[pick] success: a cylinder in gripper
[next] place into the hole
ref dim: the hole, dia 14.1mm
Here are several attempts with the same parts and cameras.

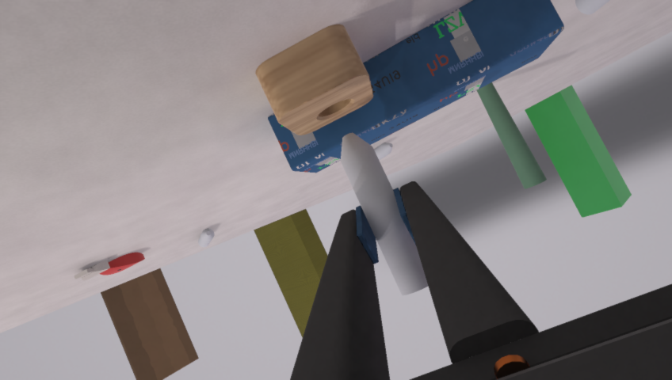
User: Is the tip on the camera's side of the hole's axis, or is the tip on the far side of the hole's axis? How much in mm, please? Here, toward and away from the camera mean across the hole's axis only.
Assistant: Far side, 2.3 mm
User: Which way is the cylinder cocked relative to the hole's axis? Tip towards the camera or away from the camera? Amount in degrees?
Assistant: Away, 5 degrees
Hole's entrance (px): (335, 109)
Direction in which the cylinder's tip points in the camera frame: [-0.40, -0.90, 0.16]

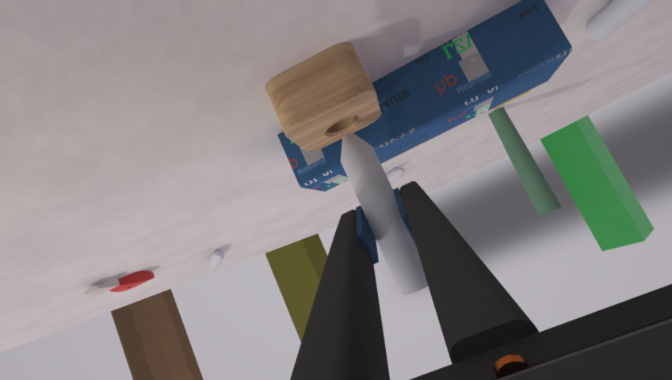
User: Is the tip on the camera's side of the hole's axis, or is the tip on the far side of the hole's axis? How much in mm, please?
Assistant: 0.0 mm
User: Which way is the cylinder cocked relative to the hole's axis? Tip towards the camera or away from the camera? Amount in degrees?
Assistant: 0 degrees
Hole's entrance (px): (343, 126)
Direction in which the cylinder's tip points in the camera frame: [-0.40, -0.90, 0.16]

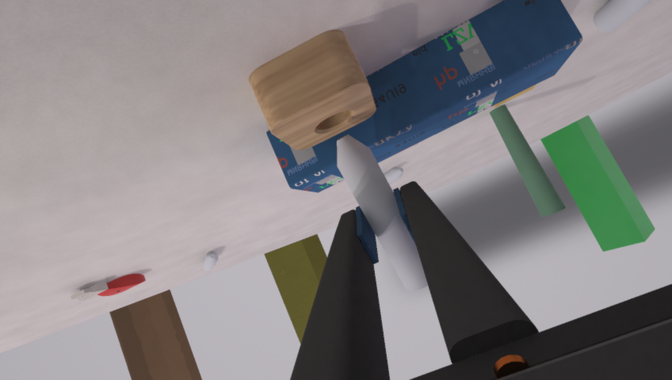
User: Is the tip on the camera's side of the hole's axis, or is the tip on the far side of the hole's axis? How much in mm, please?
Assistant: Far side, 1.7 mm
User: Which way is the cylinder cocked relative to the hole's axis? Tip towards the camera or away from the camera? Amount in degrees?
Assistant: Towards, 19 degrees
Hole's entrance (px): (335, 122)
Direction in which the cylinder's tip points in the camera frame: [-0.49, -0.86, -0.16]

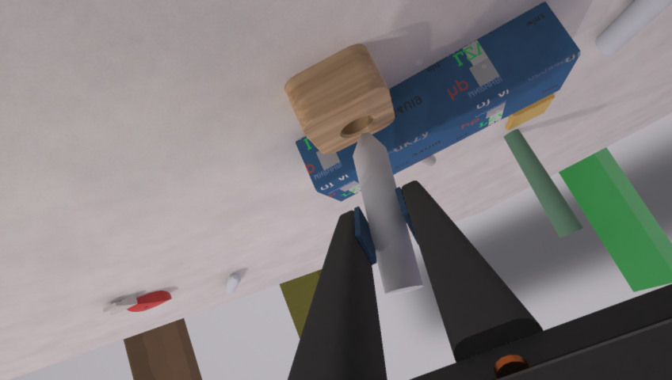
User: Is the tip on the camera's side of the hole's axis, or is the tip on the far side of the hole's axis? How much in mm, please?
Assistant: Far side, 1.8 mm
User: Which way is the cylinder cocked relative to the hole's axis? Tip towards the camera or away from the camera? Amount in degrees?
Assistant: Away, 9 degrees
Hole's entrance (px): (358, 127)
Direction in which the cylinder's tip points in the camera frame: [-0.19, -0.91, 0.38]

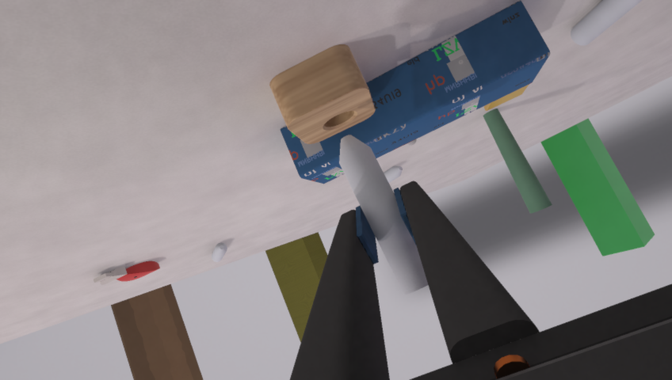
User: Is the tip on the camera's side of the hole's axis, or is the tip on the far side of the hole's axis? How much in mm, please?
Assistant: Camera's side, 11.7 mm
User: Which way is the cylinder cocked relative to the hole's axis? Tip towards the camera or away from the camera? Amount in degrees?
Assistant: Away, 3 degrees
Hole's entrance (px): (340, 120)
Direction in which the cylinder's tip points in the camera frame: [-0.42, -0.88, 0.23]
